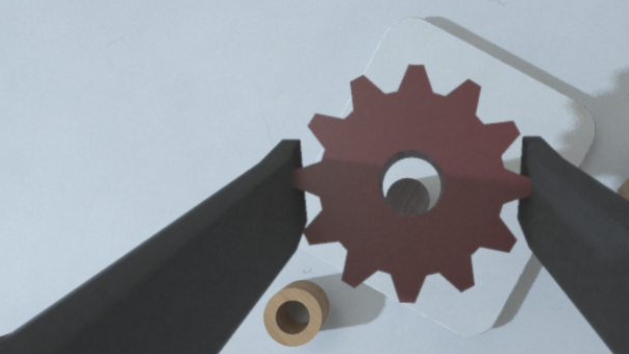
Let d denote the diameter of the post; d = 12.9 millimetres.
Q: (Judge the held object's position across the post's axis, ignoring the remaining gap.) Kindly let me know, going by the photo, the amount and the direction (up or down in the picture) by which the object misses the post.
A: Up, 3.9 mm
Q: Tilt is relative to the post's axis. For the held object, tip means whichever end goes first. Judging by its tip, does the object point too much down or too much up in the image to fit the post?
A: down
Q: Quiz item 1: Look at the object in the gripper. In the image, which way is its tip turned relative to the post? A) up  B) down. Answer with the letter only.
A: B
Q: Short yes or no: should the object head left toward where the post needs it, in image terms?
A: Yes
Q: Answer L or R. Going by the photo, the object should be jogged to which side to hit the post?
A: L
